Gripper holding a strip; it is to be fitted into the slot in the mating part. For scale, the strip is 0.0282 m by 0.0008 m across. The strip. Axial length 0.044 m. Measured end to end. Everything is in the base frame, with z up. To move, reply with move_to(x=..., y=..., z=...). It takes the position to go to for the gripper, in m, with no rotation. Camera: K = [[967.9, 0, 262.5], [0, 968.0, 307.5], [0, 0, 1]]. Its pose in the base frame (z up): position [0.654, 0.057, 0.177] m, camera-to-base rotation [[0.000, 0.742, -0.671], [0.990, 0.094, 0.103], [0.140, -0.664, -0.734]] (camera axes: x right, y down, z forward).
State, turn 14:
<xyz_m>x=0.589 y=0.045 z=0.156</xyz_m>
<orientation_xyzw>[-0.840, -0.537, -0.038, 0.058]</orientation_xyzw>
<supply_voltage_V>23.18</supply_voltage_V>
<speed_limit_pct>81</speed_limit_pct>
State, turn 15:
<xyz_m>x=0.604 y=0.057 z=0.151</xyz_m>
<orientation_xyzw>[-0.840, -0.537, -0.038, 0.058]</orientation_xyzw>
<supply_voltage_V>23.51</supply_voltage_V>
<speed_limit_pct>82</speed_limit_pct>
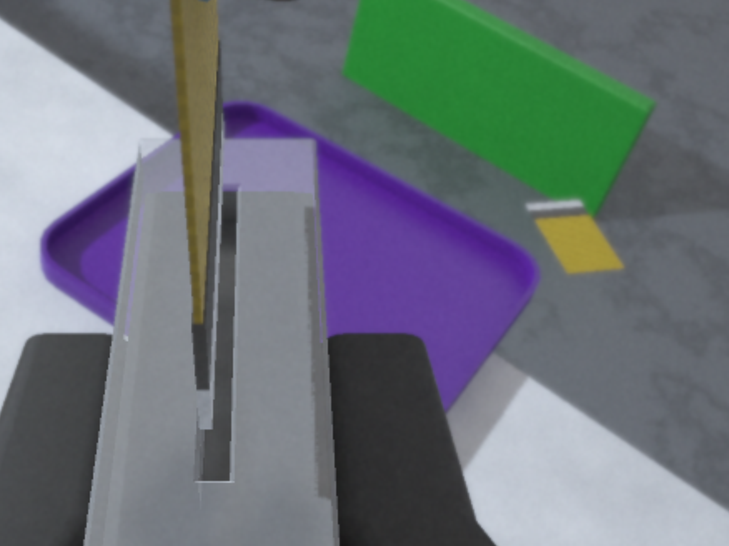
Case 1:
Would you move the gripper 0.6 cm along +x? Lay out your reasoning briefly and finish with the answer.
Now at x=0.604 y=0.057 z=0.151
Move by x=0.006 y=0.000 z=0.000
x: 0.604 + 0.006 = 0.610
y: 0.057 + 0.000 = 0.057
z: 0.151 + 0.000 = 0.151
=> move_to(x=0.610, y=0.057, z=0.151)
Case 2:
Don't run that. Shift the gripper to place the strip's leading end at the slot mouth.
move_to(x=0.604, y=0.058, z=0.146)
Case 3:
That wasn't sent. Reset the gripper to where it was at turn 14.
move_to(x=0.589, y=0.045, z=0.156)
